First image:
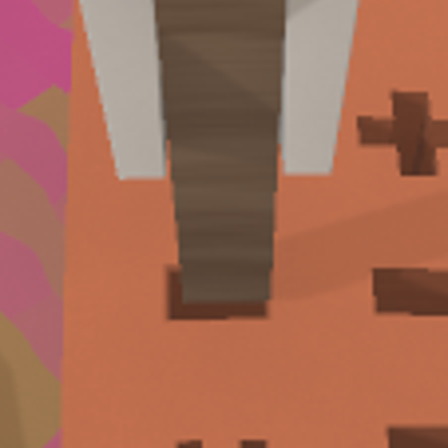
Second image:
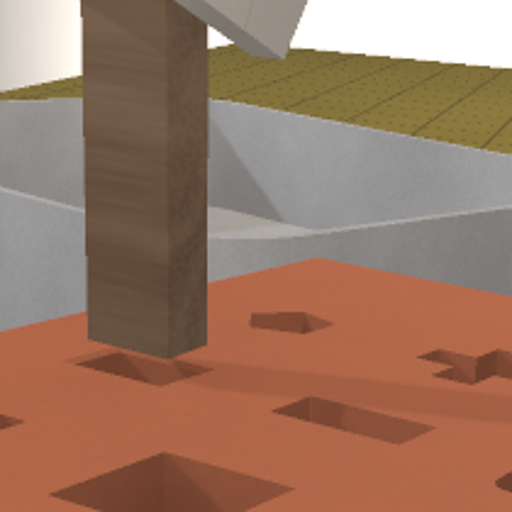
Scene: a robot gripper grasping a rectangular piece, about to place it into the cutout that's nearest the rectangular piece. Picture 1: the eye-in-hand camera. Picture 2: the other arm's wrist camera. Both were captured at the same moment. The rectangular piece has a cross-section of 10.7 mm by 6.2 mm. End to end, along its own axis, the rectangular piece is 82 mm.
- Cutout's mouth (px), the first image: [217, 291]
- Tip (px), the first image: [226, 280]
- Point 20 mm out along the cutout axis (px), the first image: [214, 202]
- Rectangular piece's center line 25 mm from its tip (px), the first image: [223, 172]
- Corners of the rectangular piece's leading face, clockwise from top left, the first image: [182, 260], [269, 258], [270, 300], [183, 303]
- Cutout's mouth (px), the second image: [138, 365]
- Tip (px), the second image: [147, 342]
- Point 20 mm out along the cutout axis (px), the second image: [144, 177]
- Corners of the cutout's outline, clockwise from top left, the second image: [68, 360], [119, 347], [208, 369], [159, 384]
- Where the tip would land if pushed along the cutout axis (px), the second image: [146, 367]
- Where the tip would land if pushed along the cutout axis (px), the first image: [226, 291]

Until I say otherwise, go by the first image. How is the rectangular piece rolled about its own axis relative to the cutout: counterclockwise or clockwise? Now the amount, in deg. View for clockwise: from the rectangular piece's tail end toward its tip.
0.0°

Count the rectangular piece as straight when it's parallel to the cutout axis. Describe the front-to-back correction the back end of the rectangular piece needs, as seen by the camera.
Leaning away from the camera

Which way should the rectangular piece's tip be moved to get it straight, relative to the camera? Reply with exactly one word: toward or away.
toward

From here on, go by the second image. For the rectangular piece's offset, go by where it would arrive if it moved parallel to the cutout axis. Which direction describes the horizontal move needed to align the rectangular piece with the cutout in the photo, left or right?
Left

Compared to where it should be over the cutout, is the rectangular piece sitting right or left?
right
